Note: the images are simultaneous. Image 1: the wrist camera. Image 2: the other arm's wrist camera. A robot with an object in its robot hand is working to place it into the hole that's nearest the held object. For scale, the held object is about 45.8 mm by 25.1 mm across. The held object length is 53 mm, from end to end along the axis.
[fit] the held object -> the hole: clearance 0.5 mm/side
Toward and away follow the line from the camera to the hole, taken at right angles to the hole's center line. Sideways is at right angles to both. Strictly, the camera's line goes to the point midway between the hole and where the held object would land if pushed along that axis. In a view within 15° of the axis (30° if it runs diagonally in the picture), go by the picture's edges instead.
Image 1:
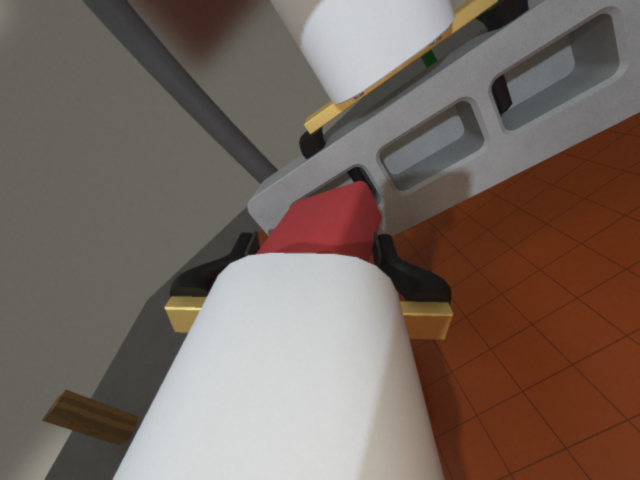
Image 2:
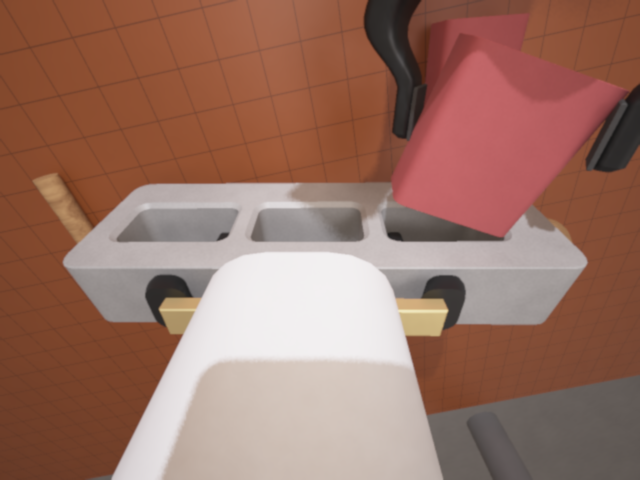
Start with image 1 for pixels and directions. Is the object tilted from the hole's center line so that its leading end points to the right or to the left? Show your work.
Leading end at x=335, y=211
30 mm back along its center line: x=316, y=246
If it were straight, that would be at x=332, y=240
The difference has a component of 15.6 px to the left
At about 2.2 px/mm, that's 15.6 / 2.2 = 7.1 mm
Its back end leans asin(7.1 / 30) = 14° that way, so its leading end points to the right
Answer: Right

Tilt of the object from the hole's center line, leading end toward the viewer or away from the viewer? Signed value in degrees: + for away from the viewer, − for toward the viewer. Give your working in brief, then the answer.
Leading end at x=335, y=211
30 mm back along its center line: x=316, y=246
If it were straight, that would be at x=332, y=240
The difference has a component of 9.0 px away from the viewer
At about 1.88 px/mm, that's 9.0 / 1.88 = 4.8 mm
Its back end leans asin(4.8 / 30) = 9° that way, so its leading end points toward the viewer
Answer: -9

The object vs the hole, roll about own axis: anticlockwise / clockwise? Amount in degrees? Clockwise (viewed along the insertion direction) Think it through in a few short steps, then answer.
Across its leading end, its midline runs from x=324, y=191 to x=344, y=230
Matched to the hole, that would run from x=321, y=193 to x=347, y=229
So it's rolled about 8° clockwise
Answer: 8° clockwise

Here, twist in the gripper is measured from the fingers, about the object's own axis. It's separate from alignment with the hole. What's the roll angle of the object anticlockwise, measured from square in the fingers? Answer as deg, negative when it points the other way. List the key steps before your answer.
Across its leading end, its midline runs from x=324, y=191 to x=344, y=230
Square in the fingers, that would run from x=335, y=191 to x=334, y=230
So it's rolled about 27° anticlockwise
Answer: +27

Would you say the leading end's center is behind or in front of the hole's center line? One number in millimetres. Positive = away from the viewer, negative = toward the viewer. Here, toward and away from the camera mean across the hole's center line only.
-0.3

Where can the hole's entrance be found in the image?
x=335, y=206

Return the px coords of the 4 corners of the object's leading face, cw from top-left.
x=289, y=203, x=365, y=178, x=383, y=220, x=310, y=238

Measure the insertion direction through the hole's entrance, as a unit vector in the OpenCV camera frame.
[0.08, -0.51, 0.86]

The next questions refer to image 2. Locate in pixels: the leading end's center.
x=444, y=204

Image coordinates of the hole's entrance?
x=439, y=219

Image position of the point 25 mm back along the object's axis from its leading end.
x=481, y=147

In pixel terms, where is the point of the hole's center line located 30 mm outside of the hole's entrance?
x=459, y=150

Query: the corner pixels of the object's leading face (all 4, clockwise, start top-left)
x=390, y=174, x=487, y=206, x=507, y=240, x=393, y=202

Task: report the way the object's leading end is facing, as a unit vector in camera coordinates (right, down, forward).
[-0.27, 0.74, 0.61]

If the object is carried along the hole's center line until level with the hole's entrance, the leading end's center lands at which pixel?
x=440, y=220

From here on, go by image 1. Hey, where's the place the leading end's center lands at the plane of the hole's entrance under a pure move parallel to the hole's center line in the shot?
x=335, y=205
